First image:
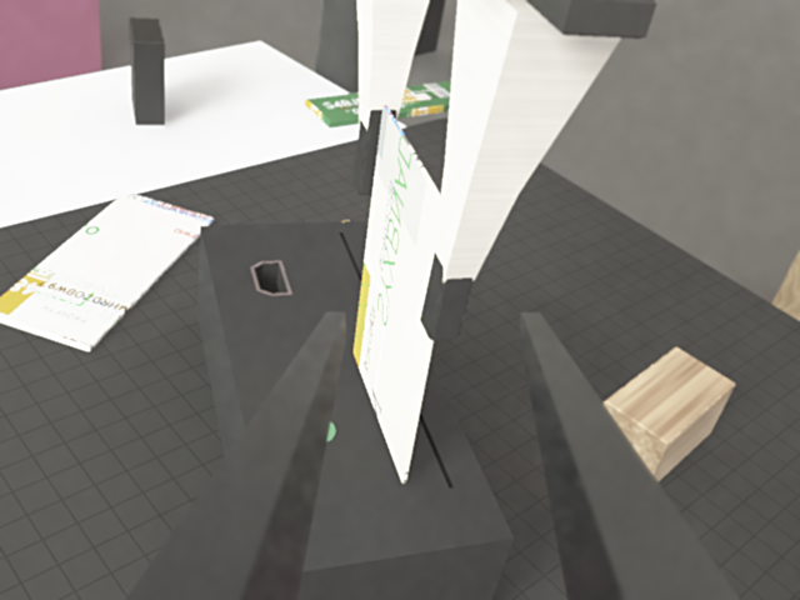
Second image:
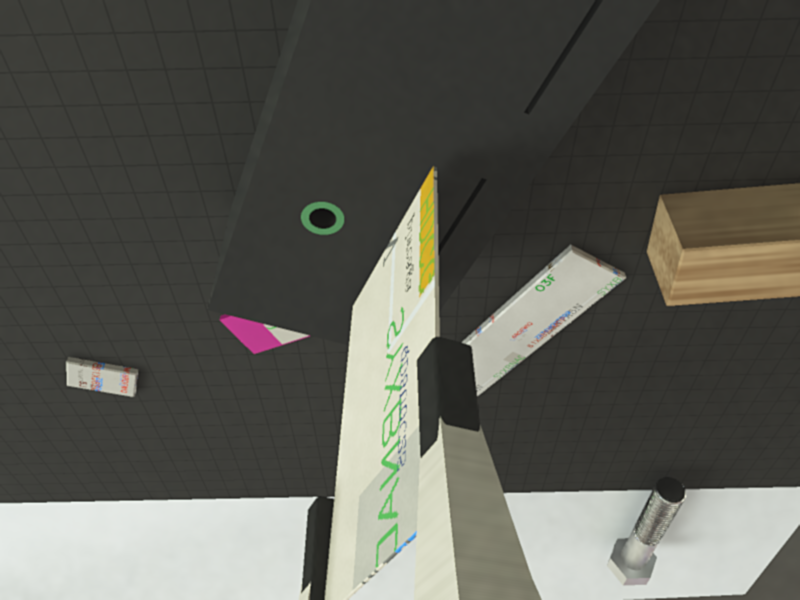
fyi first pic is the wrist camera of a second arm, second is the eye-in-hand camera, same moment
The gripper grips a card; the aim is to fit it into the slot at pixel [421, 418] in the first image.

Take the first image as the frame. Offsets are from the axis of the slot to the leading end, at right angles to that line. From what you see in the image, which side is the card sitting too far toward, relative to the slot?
The left
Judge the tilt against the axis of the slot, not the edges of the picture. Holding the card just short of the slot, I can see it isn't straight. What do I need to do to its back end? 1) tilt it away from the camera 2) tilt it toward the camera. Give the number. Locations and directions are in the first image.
1
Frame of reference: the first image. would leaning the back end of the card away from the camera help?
yes
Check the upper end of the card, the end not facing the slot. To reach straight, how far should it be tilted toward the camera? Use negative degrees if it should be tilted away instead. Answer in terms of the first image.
-2°
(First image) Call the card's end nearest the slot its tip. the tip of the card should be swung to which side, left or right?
left
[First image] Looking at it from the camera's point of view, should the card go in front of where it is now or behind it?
behind
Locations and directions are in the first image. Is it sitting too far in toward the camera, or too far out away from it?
Too far in toward the camera
